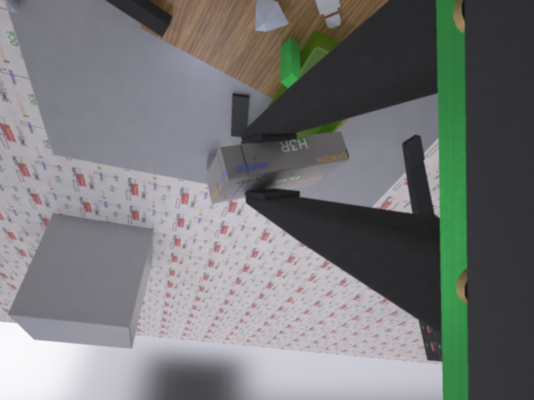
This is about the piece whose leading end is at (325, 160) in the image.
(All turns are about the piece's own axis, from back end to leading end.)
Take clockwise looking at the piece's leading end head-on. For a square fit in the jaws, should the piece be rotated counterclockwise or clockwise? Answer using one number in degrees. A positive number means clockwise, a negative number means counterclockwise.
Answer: -19

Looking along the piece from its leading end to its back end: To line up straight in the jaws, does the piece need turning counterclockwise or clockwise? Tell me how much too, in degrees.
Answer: Counterclockwise, 19 degrees

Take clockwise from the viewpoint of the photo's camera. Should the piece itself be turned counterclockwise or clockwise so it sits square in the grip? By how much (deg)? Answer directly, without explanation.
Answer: Clockwise, 19 degrees

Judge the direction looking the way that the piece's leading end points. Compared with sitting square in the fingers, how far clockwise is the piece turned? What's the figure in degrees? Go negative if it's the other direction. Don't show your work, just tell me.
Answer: -19

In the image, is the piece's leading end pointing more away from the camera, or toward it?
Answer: Away
